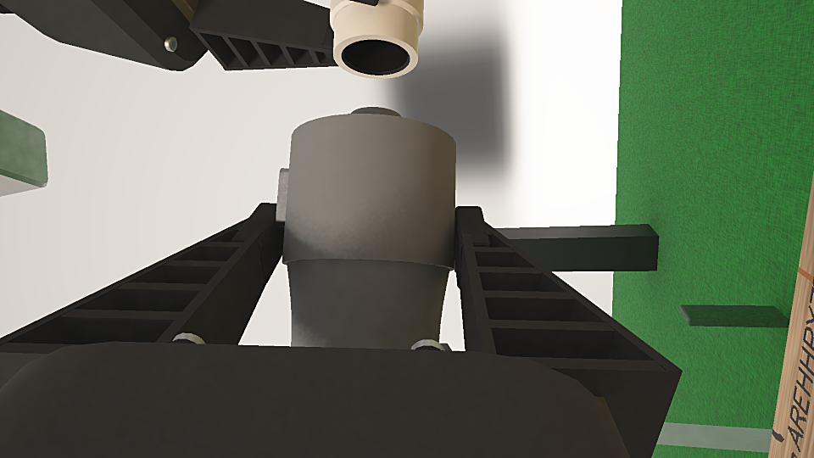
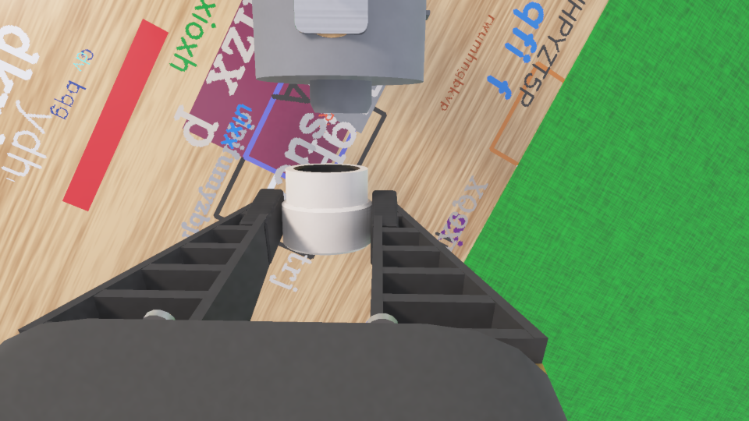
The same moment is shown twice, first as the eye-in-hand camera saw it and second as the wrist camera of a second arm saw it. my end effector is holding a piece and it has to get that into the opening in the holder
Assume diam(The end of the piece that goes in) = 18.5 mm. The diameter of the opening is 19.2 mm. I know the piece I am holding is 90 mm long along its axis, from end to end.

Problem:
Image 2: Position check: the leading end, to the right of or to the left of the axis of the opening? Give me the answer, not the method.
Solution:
right

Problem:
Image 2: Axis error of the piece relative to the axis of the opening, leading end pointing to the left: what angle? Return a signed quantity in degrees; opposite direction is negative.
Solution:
0
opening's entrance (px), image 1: (375, 58)
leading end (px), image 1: (375, 117)
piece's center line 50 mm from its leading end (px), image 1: (368, 282)
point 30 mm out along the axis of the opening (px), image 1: (372, 154)
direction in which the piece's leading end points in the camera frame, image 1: [0.03, -0.99, 0.16]
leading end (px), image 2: (341, 112)
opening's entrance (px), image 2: (327, 168)
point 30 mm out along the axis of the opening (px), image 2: (325, 67)
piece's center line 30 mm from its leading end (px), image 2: (340, 5)
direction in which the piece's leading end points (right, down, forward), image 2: [-0.01, 0.97, 0.23]
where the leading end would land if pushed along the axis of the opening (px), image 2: (341, 168)
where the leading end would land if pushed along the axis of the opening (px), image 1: (377, 66)
